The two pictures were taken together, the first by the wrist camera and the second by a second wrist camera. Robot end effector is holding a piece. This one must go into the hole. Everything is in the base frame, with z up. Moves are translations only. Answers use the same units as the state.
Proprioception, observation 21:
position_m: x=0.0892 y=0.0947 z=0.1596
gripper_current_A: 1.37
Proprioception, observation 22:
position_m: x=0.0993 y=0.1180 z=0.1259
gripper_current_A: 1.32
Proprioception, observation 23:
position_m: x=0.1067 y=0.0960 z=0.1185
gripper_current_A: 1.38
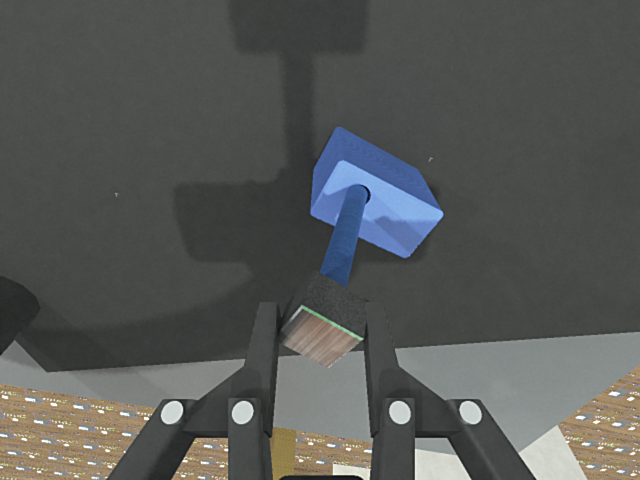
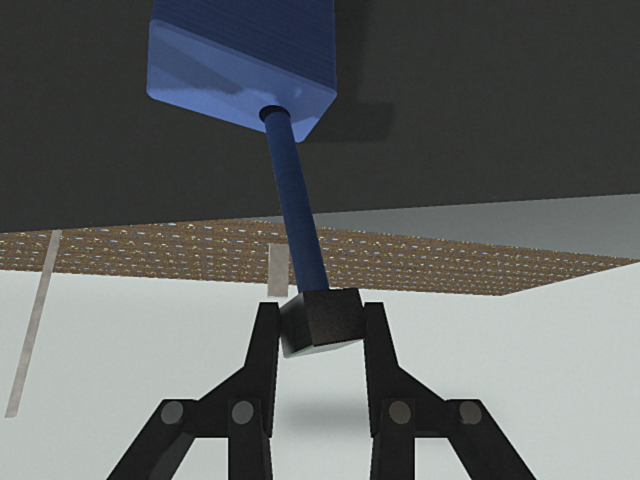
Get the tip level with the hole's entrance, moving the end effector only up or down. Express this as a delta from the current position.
x=0.0000 y=0.0000 z=-0.0011
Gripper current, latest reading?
1.38 A
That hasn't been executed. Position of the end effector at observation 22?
x=0.0993 y=0.1180 z=0.1259
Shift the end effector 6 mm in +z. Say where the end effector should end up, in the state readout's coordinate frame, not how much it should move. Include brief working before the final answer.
Now at x=0.1067 y=0.0960 z=0.1185
Move by x=0.0000 y=0.0000 z=0.0060
x: 0.1067 + 0.0000 = 0.1067
y: 0.0960 + 0.0000 = 0.0960
z: 0.1185 + 0.0060 = 0.1245
=> x=0.1067 y=0.0960 z=0.1245
